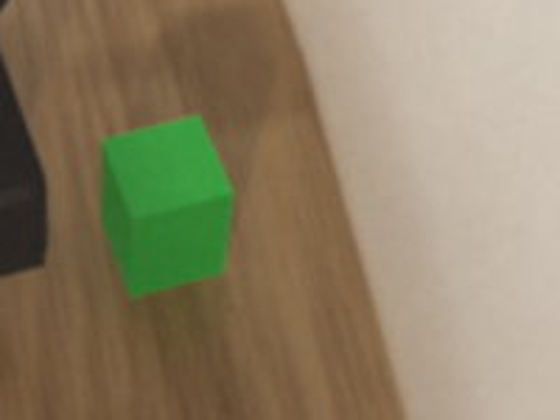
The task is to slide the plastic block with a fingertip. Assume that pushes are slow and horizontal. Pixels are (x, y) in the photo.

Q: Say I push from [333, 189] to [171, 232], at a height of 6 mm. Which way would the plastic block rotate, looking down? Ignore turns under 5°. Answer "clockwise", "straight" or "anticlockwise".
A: straight

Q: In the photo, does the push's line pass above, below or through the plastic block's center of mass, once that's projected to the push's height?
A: Through it

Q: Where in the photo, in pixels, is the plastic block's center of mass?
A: [163, 207]

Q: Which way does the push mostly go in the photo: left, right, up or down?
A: left
